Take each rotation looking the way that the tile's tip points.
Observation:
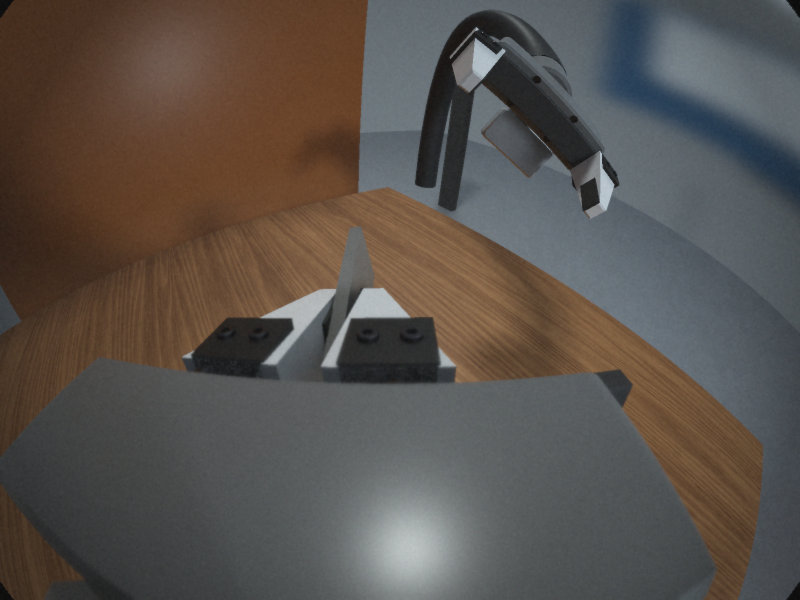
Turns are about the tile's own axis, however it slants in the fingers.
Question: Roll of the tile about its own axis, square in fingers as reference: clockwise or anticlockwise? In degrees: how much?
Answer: anticlockwise, 7 deg

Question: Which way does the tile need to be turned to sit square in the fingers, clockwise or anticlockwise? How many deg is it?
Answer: clockwise, 7 deg
